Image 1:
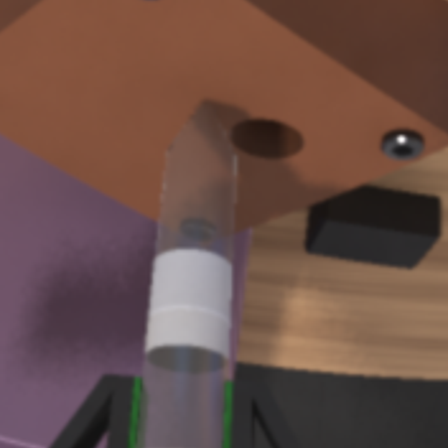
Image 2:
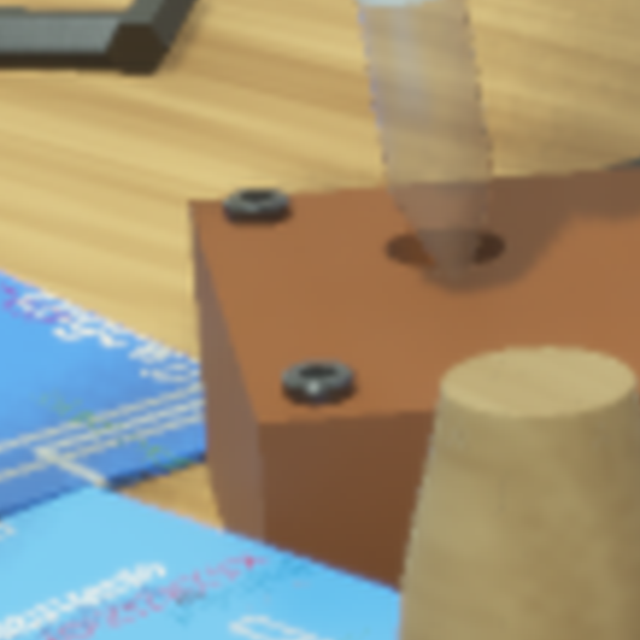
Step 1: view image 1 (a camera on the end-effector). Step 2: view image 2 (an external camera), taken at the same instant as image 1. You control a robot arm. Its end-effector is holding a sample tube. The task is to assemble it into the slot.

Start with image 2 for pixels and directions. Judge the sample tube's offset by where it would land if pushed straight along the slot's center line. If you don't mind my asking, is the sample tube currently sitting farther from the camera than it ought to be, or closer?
closer

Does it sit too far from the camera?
No.

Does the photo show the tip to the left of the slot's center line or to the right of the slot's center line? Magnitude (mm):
0.8 mm right

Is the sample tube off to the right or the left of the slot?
It's off to the right.

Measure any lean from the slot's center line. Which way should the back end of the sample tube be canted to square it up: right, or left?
It should be canted right.
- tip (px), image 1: [205, 109]
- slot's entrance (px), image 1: [266, 139]
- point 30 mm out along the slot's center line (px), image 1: [236, 337]
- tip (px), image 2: [456, 276]
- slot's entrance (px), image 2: [445, 247]
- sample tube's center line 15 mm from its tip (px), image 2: [427, 98]
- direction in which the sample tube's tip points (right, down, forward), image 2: [0.13, 0.86, 0.50]
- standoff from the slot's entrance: 1.4 mm
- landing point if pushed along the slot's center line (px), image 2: [457, 292]
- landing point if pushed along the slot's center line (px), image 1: [207, 100]

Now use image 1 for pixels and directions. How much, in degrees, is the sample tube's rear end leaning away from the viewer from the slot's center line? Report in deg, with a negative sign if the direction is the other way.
-4

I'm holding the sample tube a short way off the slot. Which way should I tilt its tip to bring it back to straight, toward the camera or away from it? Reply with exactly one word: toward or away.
toward
